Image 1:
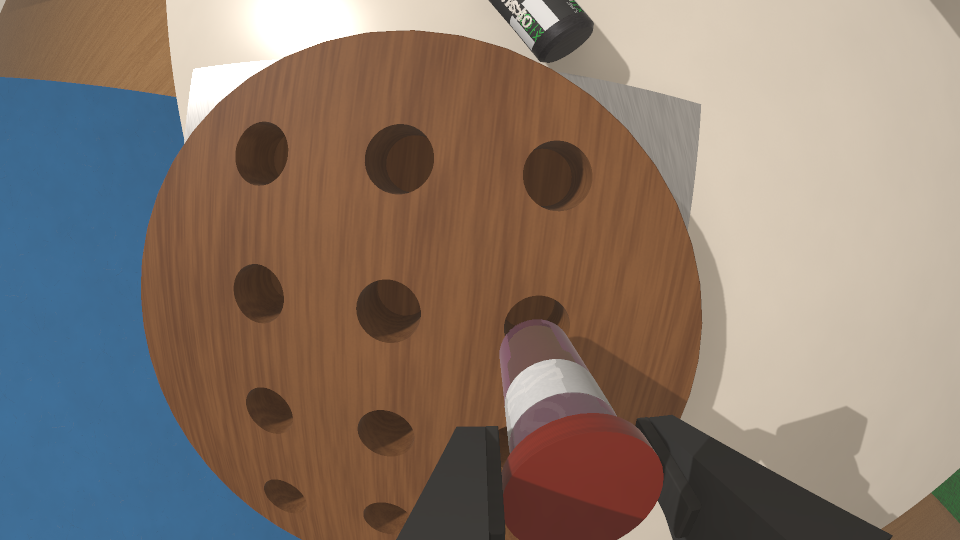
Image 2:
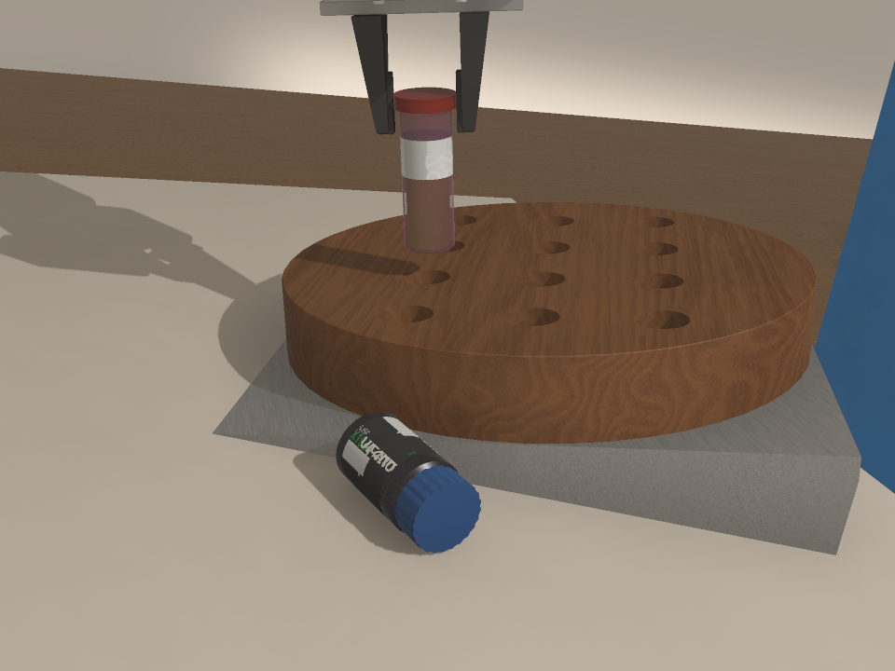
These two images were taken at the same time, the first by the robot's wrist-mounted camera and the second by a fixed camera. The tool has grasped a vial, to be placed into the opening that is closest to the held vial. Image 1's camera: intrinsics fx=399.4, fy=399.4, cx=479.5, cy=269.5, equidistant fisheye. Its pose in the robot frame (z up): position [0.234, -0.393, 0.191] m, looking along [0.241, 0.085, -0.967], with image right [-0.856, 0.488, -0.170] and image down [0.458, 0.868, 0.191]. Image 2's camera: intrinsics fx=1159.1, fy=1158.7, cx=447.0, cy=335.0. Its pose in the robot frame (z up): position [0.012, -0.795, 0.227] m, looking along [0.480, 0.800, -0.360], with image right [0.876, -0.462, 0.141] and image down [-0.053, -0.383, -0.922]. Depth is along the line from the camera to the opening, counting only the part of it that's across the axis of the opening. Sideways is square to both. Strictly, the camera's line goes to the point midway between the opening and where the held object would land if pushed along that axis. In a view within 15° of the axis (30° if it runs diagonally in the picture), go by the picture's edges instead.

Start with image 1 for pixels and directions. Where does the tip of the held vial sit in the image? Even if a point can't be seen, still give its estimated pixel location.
[535, 352]

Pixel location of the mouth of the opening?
[537, 327]

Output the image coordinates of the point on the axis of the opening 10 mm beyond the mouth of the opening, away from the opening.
[541, 338]

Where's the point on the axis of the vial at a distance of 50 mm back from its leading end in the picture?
[564, 437]

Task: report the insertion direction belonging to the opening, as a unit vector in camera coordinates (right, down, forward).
[0.00, -0.21, 0.98]

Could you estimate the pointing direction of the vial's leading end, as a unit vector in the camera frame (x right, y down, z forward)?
[0.01, -0.16, 0.99]

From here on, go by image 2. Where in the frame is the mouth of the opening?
[425, 276]

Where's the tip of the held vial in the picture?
[429, 246]

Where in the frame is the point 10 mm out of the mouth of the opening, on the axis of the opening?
[424, 255]

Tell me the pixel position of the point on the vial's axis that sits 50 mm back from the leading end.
[426, 138]

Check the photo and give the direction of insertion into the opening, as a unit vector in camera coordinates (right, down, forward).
[0.03, 0.94, 0.34]

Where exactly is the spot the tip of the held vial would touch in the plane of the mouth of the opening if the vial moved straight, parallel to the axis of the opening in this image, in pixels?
[430, 274]

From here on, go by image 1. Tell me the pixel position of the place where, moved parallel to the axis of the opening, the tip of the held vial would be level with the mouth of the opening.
[530, 337]

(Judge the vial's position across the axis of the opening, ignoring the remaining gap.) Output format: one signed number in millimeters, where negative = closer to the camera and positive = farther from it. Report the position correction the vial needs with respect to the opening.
-2.5

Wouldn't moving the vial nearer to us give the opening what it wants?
Yes

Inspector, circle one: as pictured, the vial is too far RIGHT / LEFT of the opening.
Left

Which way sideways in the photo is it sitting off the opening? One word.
left

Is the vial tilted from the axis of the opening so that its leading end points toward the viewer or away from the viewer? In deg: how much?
away, 3 degrees

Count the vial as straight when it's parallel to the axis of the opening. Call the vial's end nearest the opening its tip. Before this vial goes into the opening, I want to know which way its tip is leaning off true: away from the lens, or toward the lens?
Away from the lens

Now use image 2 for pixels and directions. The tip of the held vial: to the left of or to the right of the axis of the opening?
right

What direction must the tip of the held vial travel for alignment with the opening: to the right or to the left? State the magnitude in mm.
left, 2.6 mm
